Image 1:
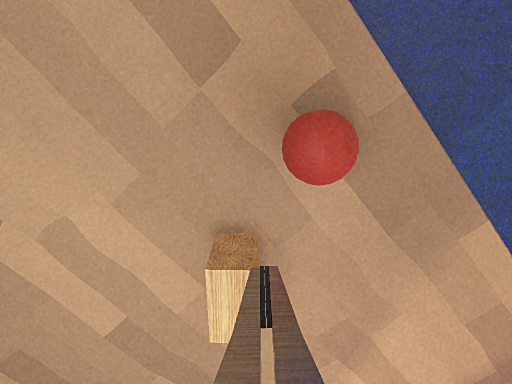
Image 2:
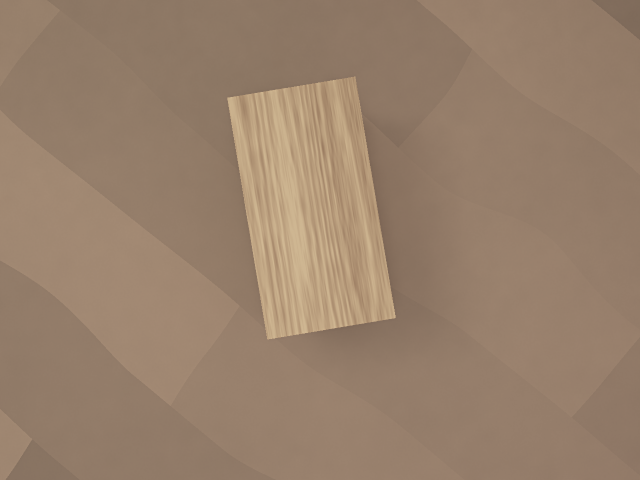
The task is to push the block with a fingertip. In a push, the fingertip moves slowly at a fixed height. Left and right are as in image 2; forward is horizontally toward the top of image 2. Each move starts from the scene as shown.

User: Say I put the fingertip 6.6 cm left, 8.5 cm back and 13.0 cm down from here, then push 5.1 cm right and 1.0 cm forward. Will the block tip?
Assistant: No.

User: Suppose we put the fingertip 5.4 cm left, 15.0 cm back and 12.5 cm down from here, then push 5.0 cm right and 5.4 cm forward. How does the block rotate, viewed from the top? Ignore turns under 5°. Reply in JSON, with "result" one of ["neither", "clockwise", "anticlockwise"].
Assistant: {"result": "anticlockwise"}

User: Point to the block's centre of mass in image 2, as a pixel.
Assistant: (312, 212)
